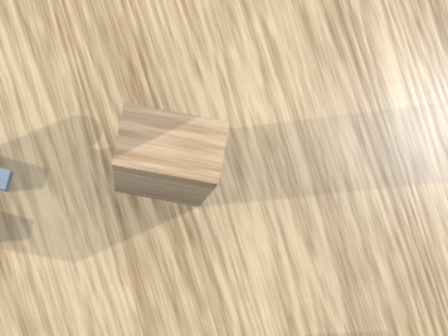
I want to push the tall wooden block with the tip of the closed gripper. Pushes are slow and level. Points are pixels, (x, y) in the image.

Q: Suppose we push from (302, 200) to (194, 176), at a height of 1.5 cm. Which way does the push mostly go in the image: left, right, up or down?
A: left

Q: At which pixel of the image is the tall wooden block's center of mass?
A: (165, 160)

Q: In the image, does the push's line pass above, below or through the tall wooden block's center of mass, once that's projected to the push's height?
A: Through it

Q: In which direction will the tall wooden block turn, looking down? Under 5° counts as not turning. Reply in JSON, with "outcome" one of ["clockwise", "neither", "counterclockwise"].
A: {"outcome": "neither"}
